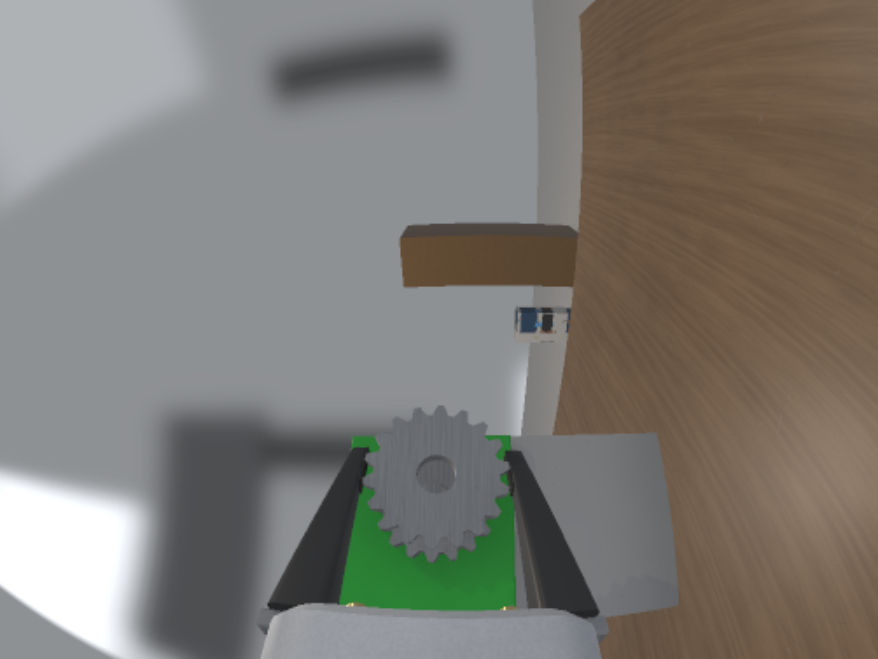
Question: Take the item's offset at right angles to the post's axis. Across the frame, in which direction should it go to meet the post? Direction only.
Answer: left
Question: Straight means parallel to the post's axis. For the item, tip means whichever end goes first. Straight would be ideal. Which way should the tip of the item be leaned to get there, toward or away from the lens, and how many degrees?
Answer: Toward the lens, 5°
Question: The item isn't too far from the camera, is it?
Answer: Yes, it is.
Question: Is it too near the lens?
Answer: No
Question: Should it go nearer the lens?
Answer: Yes
